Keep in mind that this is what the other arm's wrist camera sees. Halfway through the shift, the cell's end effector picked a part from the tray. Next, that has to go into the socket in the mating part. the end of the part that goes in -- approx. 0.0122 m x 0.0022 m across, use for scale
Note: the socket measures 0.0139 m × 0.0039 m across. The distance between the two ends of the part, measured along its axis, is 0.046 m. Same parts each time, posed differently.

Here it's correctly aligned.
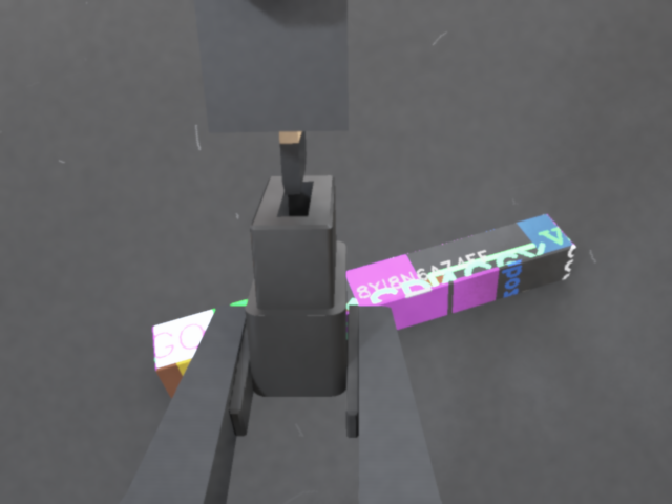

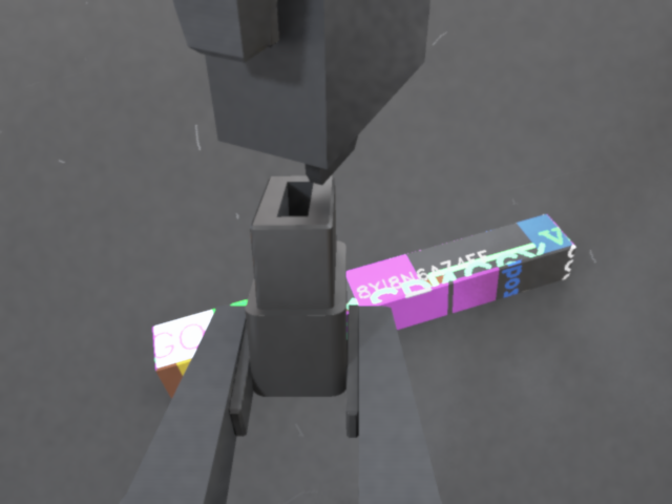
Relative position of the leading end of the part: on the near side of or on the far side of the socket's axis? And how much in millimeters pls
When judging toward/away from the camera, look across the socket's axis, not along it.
5.9 mm to the far side
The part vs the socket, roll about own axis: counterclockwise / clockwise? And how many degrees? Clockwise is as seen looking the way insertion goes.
25° clockwise
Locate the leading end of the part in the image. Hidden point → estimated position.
(333, 165)
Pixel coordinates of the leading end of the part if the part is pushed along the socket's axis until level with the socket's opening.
(333, 182)

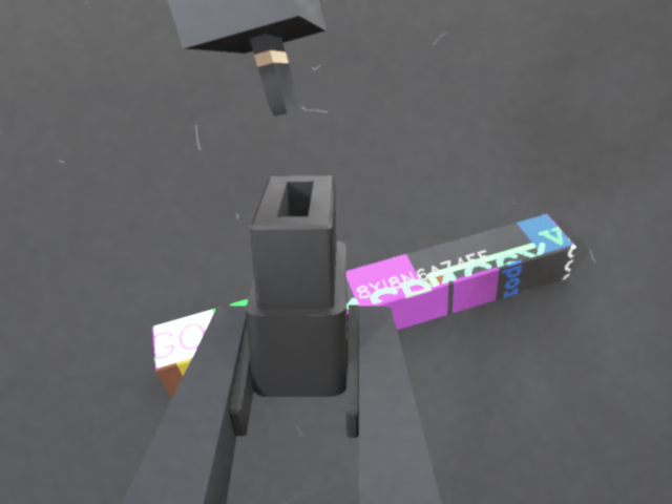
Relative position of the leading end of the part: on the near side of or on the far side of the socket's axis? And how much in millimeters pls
11.1 mm to the far side
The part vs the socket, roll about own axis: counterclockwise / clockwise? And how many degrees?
3° clockwise
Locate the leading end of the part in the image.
(286, 112)
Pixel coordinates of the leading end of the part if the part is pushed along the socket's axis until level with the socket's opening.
(290, 173)

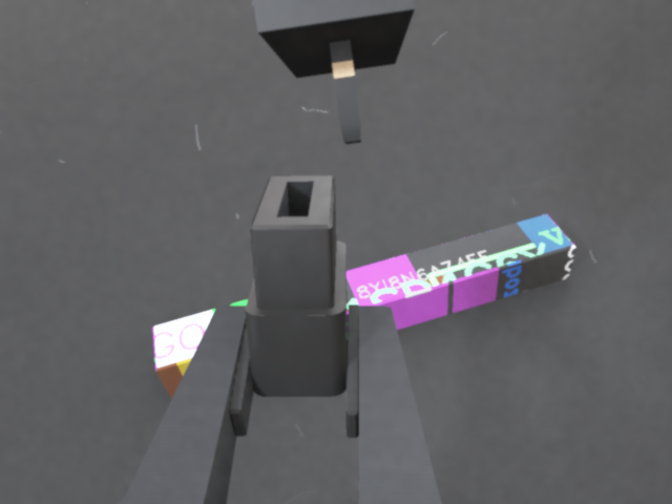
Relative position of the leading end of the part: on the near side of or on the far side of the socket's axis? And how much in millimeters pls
6.3 mm to the near side
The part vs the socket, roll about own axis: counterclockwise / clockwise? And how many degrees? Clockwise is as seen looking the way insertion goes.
0°
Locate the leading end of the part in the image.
(353, 142)
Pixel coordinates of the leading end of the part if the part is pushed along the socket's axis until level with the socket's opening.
(353, 213)

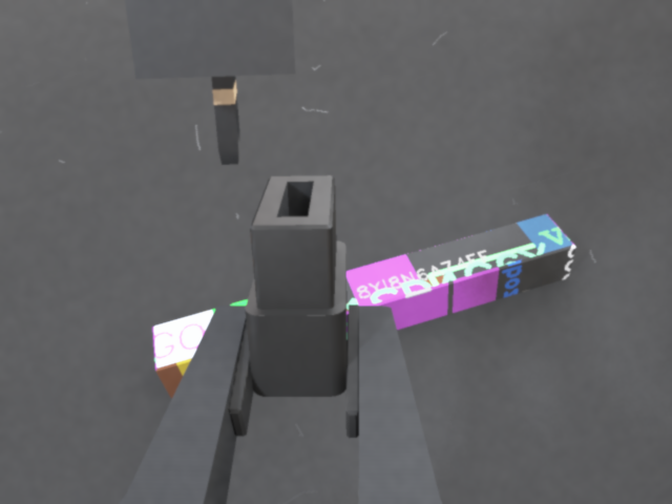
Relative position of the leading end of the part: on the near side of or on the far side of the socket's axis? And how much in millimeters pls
4.1 mm to the near side
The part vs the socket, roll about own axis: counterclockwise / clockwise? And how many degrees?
9° counterclockwise
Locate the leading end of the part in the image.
(231, 155)
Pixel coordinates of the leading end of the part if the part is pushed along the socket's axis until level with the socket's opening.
(236, 212)

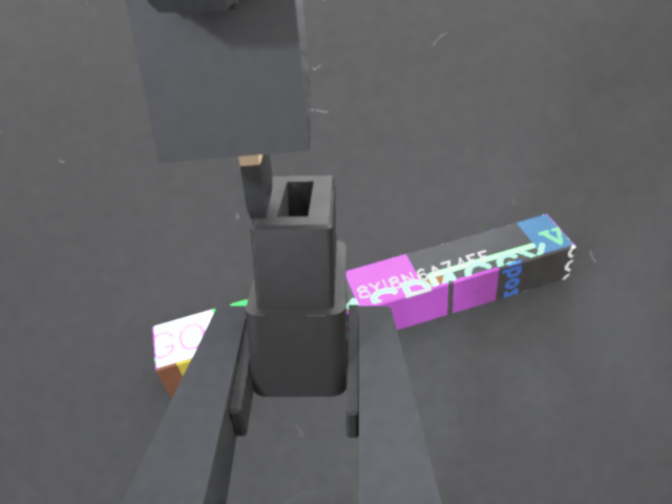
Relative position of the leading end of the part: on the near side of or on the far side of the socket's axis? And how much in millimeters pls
4.8 mm to the near side
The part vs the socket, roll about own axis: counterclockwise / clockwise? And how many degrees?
3° counterclockwise
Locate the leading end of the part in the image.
(262, 203)
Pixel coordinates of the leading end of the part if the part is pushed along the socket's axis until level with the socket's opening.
(262, 212)
